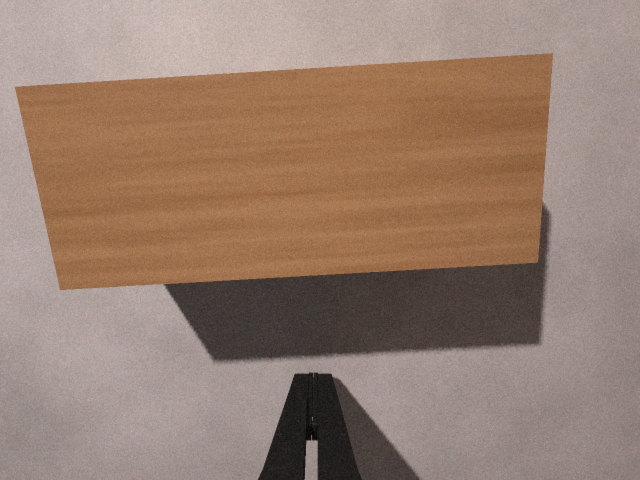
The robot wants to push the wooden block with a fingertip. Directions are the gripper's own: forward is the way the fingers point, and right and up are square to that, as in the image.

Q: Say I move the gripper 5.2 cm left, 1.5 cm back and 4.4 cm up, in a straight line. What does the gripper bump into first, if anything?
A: Nothing

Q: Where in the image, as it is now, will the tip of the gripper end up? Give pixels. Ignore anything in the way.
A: (176, 300)

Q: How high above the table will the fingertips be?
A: 1.9 cm

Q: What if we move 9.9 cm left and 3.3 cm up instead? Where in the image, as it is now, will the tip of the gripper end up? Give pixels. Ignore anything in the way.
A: (88, 311)

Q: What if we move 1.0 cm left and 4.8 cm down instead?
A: (292, 467)
